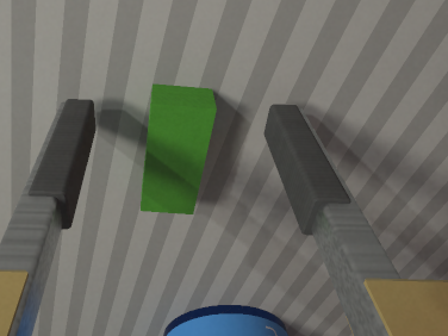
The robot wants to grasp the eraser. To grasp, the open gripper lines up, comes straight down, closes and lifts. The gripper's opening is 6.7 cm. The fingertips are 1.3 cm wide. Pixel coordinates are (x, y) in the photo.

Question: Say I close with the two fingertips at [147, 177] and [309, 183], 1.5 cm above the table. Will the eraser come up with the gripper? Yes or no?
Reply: No
